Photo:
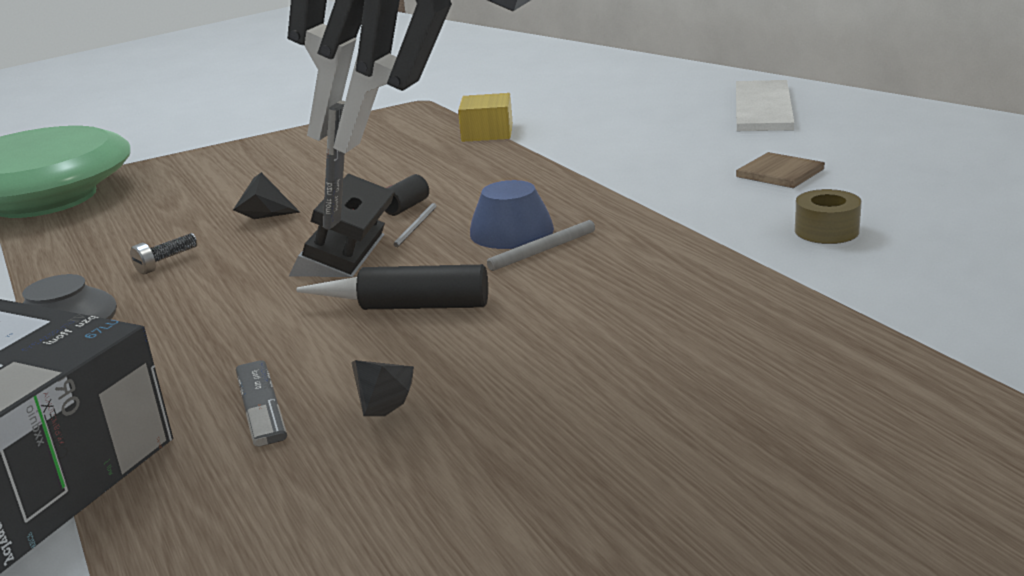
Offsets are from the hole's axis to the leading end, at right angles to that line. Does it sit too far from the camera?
No.

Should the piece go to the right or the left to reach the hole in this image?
The right

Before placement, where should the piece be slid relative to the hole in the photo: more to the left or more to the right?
It should be slid more to the right.

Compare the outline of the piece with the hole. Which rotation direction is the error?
Clockwise

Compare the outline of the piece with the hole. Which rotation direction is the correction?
Counterclockwise

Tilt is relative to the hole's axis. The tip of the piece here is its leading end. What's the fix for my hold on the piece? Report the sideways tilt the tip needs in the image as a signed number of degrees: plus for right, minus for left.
-11°

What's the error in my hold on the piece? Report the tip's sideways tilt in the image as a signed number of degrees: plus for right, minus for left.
11°

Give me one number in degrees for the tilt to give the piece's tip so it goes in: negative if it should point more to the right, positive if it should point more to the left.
+11°
